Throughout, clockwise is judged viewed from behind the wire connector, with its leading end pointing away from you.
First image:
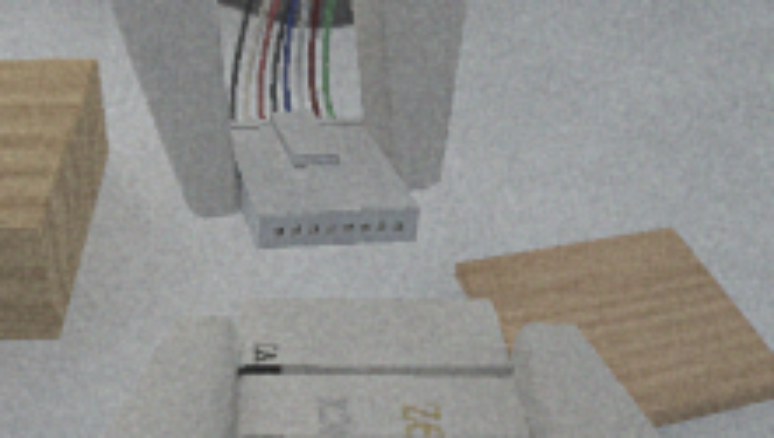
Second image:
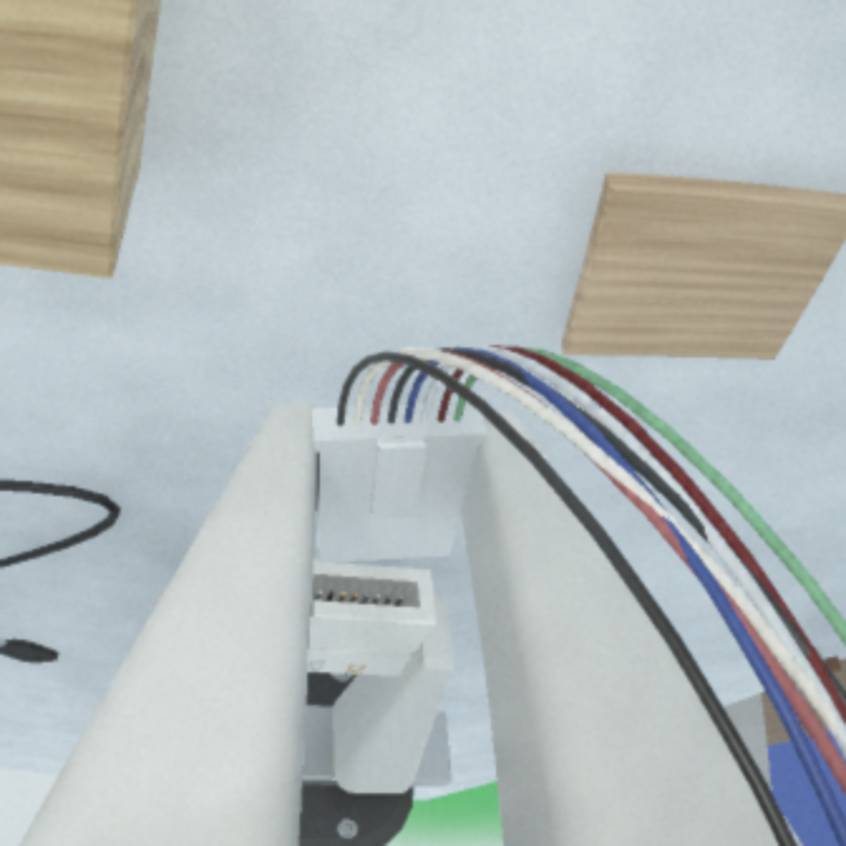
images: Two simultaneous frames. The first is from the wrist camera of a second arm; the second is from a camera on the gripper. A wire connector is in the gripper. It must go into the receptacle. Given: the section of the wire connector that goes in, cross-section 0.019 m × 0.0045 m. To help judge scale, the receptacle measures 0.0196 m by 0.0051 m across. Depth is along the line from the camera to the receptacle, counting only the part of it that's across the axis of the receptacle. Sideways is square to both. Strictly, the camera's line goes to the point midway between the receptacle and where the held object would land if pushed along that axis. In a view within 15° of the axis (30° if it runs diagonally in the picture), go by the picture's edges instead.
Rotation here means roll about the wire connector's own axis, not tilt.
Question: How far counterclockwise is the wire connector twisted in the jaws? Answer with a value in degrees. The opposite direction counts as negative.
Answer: 5.4
